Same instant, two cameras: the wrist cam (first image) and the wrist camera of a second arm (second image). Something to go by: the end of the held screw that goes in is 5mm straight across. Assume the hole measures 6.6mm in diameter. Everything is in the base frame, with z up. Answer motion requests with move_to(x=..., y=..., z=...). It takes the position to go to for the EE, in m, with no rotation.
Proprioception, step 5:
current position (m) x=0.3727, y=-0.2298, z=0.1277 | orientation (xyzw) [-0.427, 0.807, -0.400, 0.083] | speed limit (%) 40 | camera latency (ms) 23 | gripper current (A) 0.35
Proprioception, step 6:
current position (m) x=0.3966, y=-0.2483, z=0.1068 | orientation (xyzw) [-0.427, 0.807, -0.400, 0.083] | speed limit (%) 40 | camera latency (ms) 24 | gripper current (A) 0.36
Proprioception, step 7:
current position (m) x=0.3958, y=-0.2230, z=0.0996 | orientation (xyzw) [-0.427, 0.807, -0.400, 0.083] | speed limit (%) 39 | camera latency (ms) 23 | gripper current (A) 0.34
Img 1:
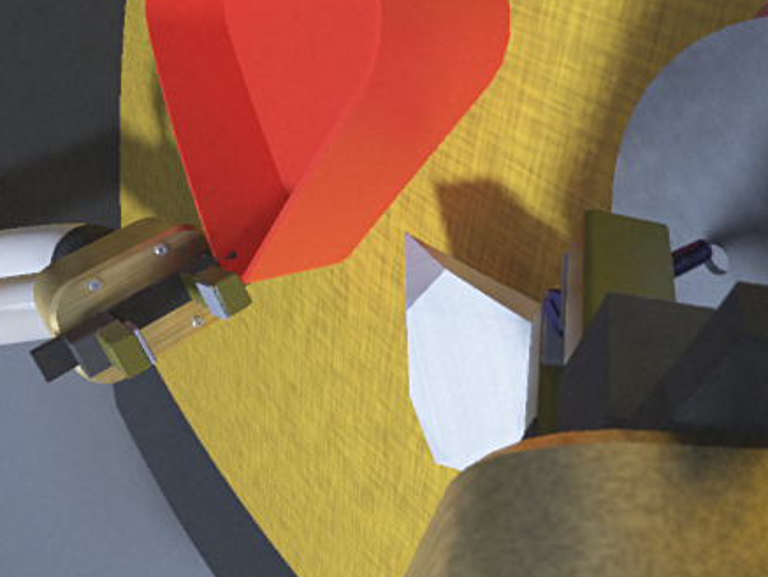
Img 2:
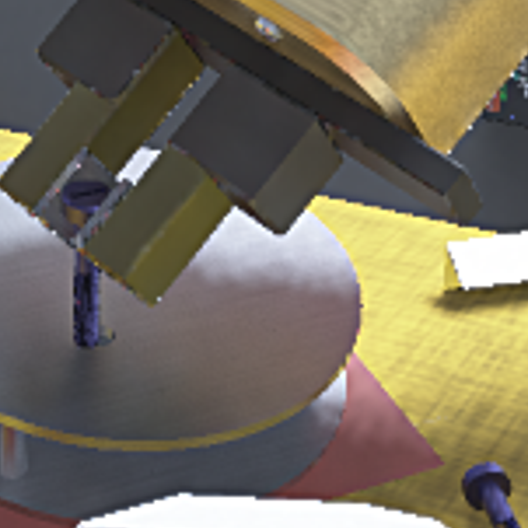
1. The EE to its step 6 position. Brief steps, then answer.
Now at x=0.3958, y=-0.2230, z=0.0996
Move by x=0.0008, y=-0.0253, z=0.0072
x: 0.3958 + 0.0008 = 0.3966
y: -0.2230 - 0.0253 = -0.2483
z: 0.0996 + 0.0072 = 0.1068
Answer: move_to(x=0.3966, y=-0.2483, z=0.1068)
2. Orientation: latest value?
[-0.427, 0.807, -0.400, 0.083]
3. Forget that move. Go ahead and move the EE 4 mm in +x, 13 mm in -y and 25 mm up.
move_to(x=0.3998, y=-0.2360, z=0.1246)
